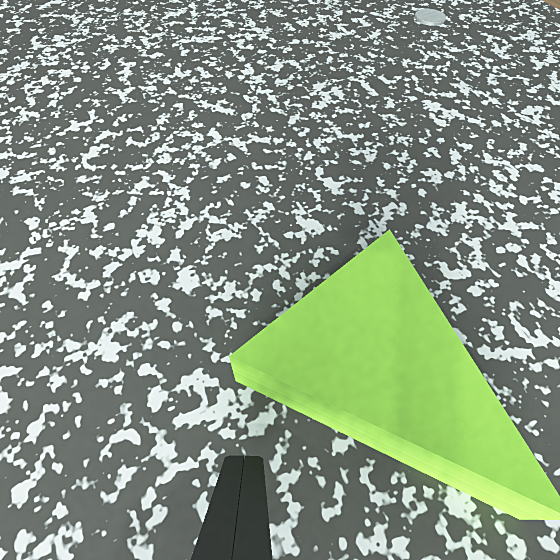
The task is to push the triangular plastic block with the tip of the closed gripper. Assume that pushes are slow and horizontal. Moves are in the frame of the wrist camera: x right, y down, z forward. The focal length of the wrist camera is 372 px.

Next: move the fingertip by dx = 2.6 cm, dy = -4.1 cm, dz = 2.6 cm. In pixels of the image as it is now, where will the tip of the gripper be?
(328, 304)

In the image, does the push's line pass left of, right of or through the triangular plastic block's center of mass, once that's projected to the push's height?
Left of it

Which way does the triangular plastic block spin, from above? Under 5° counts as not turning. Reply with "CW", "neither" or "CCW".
CW

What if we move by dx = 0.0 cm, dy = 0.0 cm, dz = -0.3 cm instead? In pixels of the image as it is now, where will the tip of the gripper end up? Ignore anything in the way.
(243, 471)

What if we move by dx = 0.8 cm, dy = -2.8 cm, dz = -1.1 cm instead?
(272, 371)

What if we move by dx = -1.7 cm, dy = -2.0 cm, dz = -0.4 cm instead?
(175, 396)

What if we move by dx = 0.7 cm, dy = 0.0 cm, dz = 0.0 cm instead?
(269, 465)

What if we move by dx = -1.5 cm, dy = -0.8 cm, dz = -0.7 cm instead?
(180, 445)
